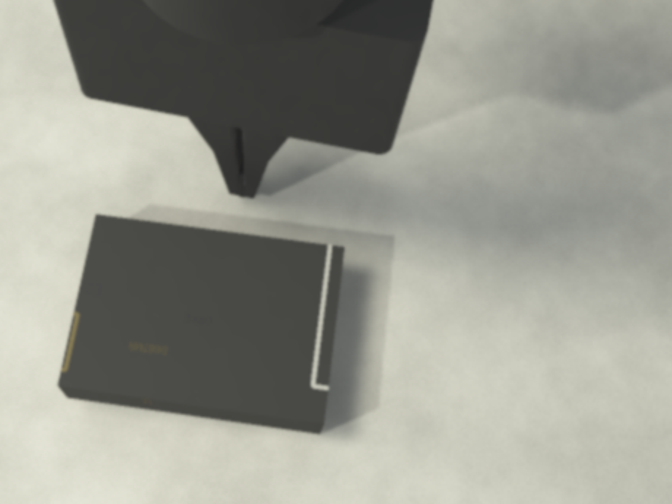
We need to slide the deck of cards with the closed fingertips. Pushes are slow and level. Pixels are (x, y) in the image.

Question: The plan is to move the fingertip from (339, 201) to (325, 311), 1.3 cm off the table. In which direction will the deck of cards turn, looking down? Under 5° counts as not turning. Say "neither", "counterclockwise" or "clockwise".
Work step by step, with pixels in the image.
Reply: In the image, it goes mostly down.
The center of mass is at (206, 322).
The push's line passes right of the center of mass.
Pushing down, right of the center of mass, turns it clockwise.
Answer: clockwise
